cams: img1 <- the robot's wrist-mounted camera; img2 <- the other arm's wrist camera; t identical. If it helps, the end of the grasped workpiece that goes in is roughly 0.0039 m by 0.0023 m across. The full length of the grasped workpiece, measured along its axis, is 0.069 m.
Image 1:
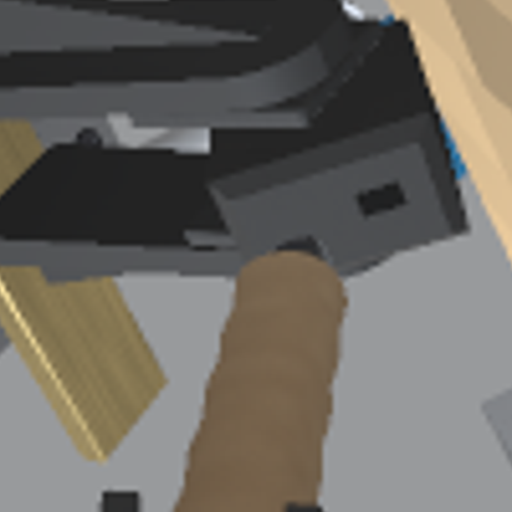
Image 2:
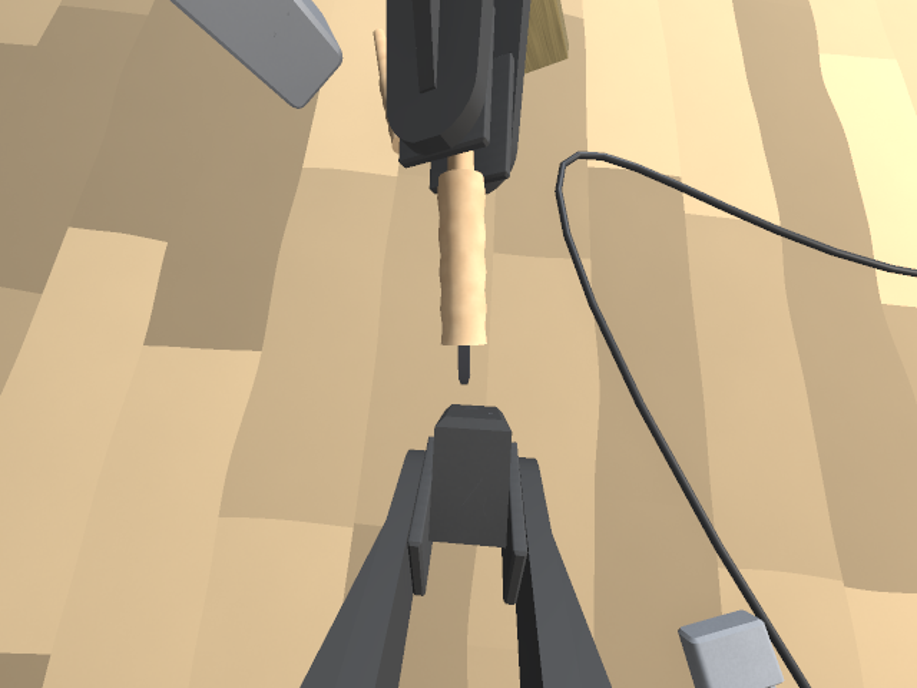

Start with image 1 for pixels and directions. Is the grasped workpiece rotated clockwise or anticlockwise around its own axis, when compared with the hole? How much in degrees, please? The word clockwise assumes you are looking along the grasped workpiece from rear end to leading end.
Unclear from this view: probably between 23 deg clockwise and 7 deg anticlockwise. I'd look again from closer, or from another side.
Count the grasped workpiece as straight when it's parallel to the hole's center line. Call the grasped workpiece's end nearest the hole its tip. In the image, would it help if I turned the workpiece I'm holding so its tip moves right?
No
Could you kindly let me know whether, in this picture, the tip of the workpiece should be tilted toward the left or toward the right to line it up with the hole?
The tip should be tilted toward the left.
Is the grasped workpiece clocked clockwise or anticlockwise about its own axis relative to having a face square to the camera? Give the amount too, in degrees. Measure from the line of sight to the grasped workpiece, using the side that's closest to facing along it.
Hard to tell from this view: somewhere between 4 deg anticlockwise and 40 deg anticlockwise. I'd look again from closer, or from another side.
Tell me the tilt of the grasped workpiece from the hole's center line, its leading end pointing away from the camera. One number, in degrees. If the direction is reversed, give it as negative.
2
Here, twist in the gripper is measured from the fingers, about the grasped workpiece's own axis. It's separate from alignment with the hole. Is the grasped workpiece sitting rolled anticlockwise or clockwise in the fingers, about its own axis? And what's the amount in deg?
Hard to tell from this view: somewhere between 1 deg anticlockwise and 31 deg anticlockwise. I'd look again from closer, or from another side.
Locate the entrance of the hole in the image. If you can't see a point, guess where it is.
(381, 199)
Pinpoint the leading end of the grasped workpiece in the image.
(301, 244)
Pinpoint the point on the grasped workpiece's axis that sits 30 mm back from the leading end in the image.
(254, 469)
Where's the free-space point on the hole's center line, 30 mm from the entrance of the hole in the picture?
(414, 411)
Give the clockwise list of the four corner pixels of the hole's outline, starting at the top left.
(354, 194), (398, 181), (407, 204), (363, 217)
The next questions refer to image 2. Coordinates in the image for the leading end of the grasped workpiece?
(464, 383)
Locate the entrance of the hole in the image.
(471, 408)
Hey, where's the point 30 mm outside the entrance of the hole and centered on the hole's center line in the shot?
(478, 279)
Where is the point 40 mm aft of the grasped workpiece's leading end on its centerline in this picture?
(461, 184)
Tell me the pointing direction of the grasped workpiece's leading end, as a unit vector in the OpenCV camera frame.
[0.02, 0.99, 0.12]
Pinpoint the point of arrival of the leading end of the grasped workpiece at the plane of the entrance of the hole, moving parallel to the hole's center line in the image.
(463, 412)
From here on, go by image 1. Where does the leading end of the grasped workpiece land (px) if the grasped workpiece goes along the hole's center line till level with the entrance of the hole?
(299, 209)
